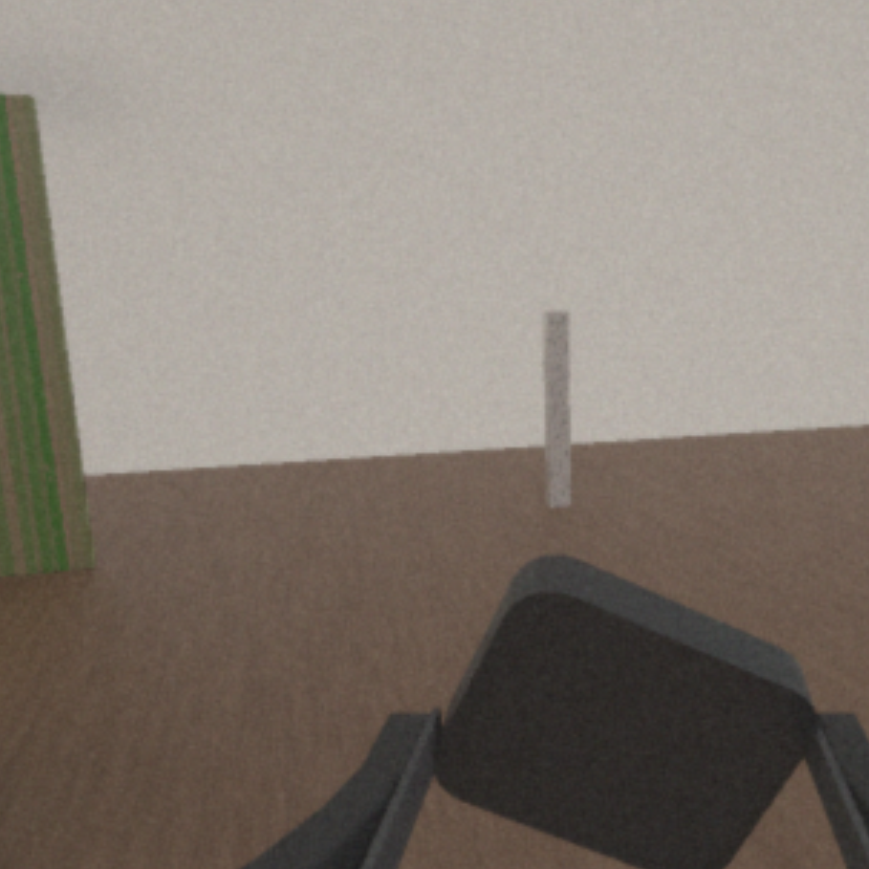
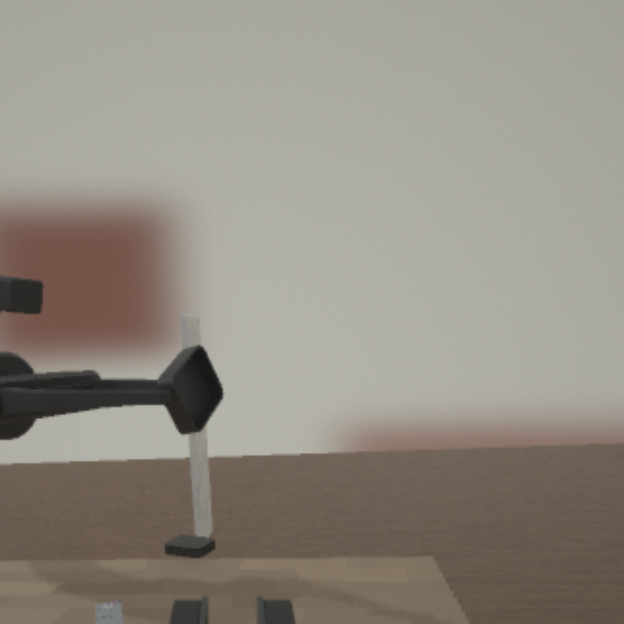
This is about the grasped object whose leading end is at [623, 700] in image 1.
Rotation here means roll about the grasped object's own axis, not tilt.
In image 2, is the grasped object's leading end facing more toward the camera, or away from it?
toward
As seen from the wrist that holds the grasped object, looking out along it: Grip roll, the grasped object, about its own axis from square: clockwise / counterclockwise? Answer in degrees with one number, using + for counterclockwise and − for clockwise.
-26
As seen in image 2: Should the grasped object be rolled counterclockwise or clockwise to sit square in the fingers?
clockwise
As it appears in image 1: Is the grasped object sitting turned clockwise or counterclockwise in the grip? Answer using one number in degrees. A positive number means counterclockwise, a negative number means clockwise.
-26
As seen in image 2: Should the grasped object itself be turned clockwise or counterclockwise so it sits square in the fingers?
clockwise
